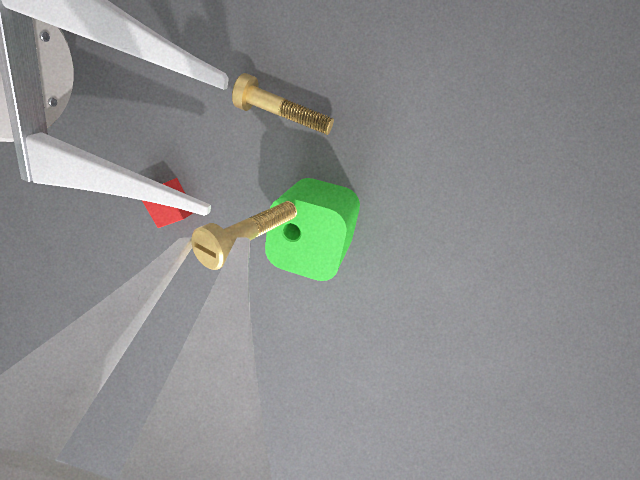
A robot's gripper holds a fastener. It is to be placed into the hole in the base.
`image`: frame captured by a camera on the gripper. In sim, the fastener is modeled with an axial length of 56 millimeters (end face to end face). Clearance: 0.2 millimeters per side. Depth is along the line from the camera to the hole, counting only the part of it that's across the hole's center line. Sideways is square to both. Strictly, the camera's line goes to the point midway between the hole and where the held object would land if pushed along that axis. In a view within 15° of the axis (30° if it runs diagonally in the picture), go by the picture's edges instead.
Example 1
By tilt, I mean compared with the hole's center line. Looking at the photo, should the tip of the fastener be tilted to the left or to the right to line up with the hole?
To the left.
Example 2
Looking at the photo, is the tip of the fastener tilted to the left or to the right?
To the right.
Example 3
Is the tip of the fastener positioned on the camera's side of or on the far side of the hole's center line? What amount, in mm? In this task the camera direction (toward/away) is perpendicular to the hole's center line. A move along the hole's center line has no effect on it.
11.9 mm to the camera's side
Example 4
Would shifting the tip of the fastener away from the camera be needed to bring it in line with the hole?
yes
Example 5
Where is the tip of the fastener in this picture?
[289, 209]
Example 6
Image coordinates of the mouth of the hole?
[291, 232]
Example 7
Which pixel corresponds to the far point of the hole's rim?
[285, 237]
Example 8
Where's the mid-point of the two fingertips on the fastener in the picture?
[215, 240]
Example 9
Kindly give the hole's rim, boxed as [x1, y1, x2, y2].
[282, 223, 299, 240]
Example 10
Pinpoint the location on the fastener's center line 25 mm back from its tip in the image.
[257, 225]
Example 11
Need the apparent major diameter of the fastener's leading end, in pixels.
18
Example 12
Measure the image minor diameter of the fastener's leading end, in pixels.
13
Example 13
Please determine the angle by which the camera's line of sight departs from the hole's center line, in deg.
33
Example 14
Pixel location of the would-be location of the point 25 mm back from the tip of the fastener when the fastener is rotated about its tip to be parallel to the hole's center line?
[271, 228]
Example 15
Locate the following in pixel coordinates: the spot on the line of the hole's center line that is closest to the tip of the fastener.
[289, 234]
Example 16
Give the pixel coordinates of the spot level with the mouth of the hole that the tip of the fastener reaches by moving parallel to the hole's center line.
[292, 207]
